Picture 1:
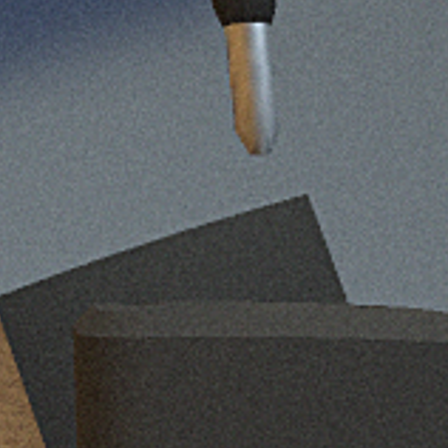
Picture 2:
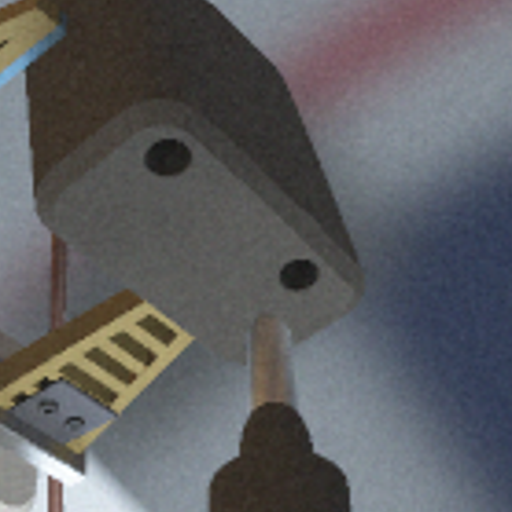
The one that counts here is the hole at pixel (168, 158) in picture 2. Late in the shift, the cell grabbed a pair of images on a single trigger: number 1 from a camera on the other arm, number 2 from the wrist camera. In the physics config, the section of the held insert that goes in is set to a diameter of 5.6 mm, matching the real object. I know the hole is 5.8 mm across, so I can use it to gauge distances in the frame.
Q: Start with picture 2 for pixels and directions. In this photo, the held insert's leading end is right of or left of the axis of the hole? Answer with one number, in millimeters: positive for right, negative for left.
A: +6.8
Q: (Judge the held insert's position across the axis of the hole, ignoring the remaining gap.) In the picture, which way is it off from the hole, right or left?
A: right
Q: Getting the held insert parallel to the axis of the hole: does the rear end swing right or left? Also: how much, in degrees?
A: Right, 7.1°
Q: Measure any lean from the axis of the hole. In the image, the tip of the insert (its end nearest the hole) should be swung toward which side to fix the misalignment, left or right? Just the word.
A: left
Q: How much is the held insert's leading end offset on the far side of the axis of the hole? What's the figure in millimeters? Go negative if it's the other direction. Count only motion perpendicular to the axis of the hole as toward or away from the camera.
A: +13.7
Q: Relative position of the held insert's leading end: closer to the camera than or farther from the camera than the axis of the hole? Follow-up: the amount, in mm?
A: Farther, 13.7 mm
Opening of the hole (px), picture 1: (138, 303)
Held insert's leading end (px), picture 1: (260, 155)
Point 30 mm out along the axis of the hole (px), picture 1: (131, 62)
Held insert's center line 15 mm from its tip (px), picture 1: (248, 37)
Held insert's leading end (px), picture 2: (266, 319)
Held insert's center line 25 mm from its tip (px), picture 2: (277, 479)
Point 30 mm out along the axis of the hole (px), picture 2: (204, 317)
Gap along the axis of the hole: 18.5 mm
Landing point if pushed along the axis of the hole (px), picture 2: (241, 226)
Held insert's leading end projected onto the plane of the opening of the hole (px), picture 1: (261, 303)
